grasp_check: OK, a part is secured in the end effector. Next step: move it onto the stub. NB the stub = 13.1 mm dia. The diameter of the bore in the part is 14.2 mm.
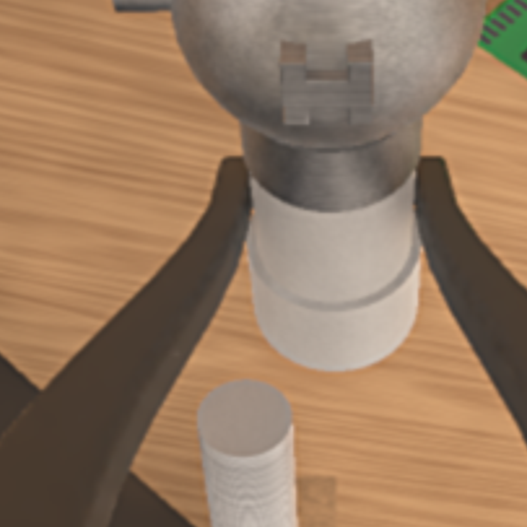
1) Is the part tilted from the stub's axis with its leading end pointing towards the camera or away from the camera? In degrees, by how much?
Away, 7°
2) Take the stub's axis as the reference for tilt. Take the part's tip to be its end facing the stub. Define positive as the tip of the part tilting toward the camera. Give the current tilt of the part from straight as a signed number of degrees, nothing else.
-7
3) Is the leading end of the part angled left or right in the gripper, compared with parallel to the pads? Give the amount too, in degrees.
Right, 1°
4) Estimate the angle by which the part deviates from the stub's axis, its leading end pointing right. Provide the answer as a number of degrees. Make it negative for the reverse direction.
+1
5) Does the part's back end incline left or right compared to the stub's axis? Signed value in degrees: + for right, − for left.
-1
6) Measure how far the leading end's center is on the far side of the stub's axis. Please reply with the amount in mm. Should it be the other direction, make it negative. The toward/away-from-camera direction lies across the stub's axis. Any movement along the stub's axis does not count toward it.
+7.3
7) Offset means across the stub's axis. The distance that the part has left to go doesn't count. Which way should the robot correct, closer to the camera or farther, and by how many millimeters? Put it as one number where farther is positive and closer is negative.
-7.3 mm
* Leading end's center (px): [335, 301]
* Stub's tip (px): [244, 417]
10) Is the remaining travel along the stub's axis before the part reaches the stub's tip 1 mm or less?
No
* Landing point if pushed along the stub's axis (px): [335, 371]
